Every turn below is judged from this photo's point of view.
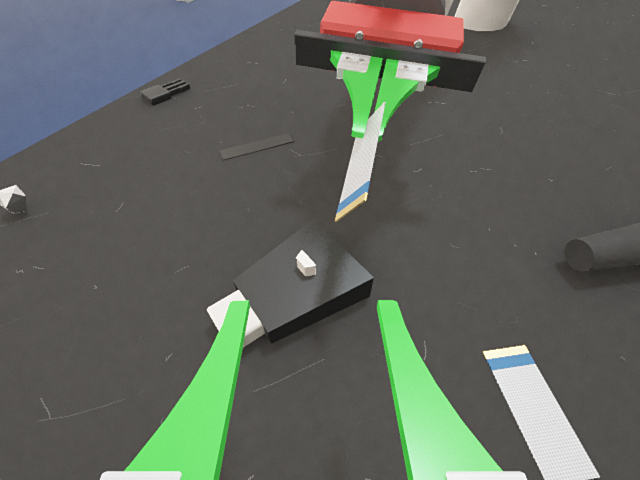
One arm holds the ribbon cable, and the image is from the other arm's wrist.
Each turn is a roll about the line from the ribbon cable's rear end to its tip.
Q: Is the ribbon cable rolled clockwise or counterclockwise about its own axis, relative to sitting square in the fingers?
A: Clockwise
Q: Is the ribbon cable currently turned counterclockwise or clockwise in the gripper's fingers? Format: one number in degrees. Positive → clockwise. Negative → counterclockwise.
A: 28
